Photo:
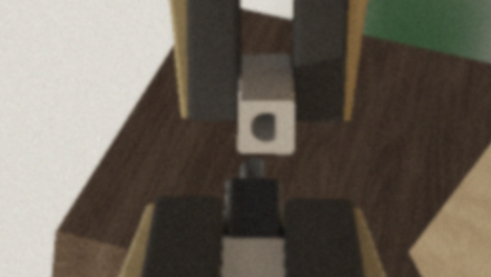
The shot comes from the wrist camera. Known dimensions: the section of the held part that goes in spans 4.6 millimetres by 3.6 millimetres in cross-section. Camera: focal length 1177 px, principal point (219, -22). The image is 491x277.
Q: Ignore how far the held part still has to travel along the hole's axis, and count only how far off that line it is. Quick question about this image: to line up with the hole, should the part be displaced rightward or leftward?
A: It should be displaced rightward.

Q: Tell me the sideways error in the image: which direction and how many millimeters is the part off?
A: Left, 2 mm
